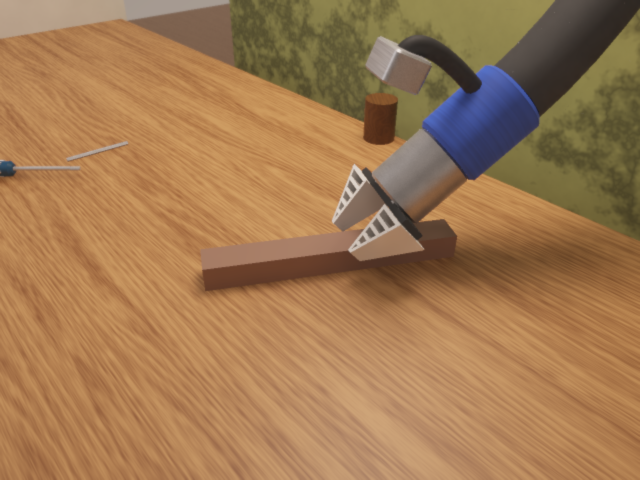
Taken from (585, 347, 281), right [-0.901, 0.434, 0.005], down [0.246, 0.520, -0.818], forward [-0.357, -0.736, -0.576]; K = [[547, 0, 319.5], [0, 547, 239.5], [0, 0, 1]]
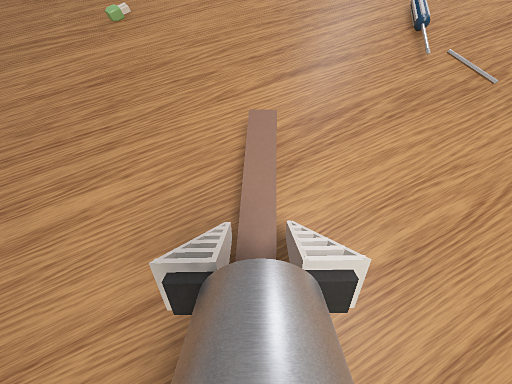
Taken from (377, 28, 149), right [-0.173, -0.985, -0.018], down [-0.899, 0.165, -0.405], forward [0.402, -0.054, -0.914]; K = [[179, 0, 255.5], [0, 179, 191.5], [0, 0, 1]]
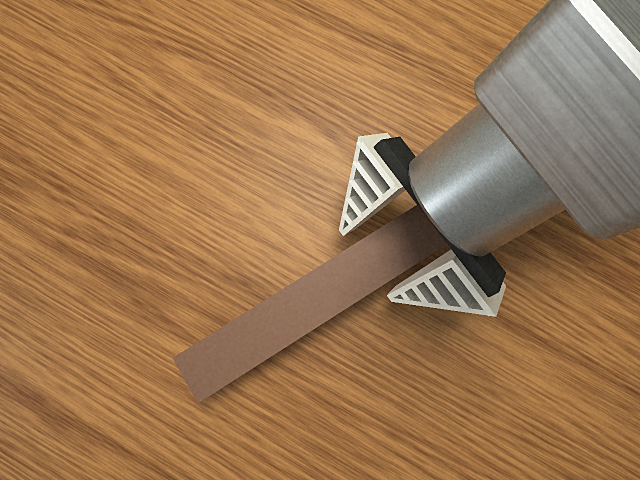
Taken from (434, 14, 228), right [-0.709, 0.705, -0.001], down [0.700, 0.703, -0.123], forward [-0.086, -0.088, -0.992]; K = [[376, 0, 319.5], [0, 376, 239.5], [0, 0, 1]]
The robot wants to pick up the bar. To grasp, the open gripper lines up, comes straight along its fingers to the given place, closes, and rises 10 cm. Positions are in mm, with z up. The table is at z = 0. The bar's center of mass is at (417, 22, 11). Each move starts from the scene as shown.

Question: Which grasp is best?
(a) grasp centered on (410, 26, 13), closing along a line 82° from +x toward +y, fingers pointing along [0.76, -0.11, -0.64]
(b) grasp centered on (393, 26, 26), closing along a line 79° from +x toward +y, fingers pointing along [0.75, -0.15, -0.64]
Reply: (a)

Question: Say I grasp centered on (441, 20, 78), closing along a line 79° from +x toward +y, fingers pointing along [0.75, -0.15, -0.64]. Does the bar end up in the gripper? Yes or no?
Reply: No

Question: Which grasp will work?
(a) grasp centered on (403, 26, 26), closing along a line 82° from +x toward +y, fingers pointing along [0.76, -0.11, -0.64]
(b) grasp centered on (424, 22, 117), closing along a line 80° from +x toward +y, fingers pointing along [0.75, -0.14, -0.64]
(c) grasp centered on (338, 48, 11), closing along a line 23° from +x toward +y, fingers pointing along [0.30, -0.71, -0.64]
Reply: (a)
